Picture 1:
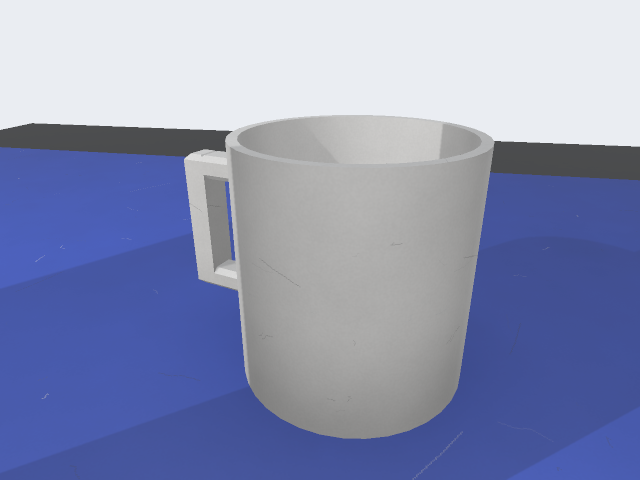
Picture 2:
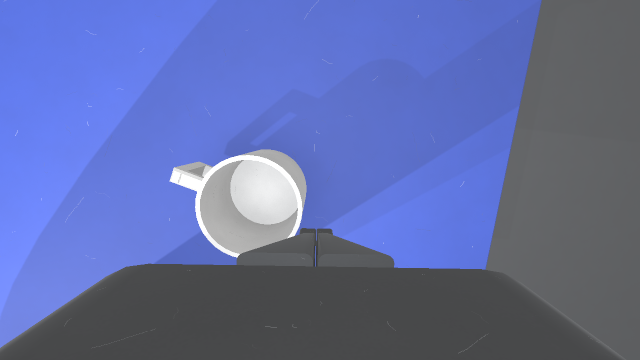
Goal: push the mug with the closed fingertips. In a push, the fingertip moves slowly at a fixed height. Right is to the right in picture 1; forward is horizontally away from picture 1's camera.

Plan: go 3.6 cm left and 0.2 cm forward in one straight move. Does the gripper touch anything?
No
